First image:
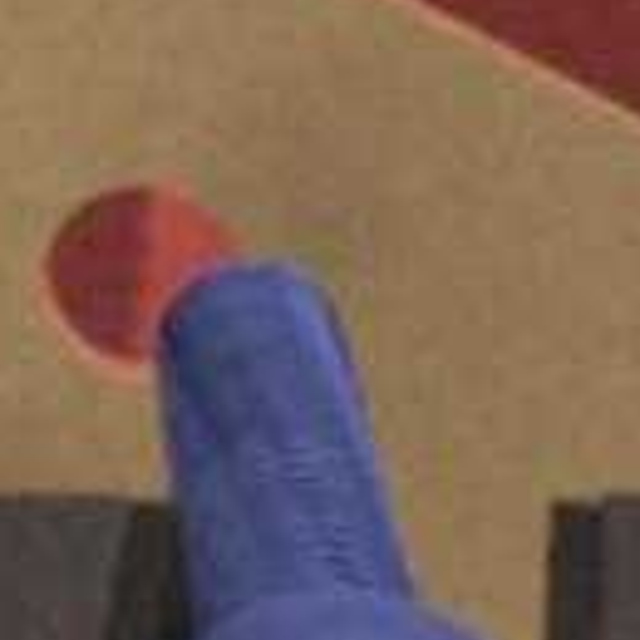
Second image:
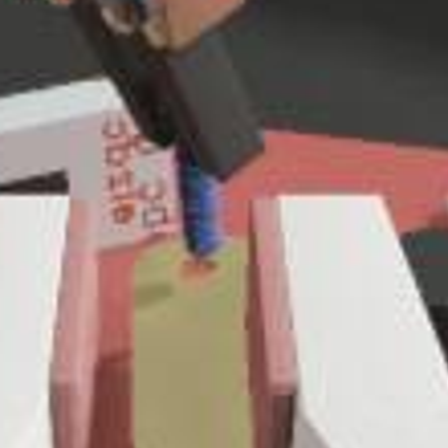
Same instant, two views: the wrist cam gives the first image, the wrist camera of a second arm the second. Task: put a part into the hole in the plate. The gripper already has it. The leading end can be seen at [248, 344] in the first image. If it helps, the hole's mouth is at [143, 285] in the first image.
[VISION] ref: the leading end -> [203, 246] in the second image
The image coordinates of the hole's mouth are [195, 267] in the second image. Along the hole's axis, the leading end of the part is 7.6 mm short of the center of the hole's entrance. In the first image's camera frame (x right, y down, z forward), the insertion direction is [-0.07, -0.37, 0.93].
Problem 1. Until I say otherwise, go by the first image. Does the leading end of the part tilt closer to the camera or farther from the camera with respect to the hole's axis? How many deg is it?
2.6° closer

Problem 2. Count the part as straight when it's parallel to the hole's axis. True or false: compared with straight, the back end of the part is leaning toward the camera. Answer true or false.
false

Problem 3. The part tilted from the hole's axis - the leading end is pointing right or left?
Left

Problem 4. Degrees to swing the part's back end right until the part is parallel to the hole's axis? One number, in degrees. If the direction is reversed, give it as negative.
-8.5
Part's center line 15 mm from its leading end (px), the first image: [278, 494]
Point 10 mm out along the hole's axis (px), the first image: [121, 354]
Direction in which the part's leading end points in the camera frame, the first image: [-0.20, -0.44, 0.87]
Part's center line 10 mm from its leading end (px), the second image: [200, 208]
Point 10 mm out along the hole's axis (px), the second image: [192, 226]
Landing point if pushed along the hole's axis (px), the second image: [205, 277]
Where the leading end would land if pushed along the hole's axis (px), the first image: [258, 292]

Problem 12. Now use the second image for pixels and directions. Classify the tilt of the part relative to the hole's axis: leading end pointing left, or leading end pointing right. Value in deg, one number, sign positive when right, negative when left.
+0.7
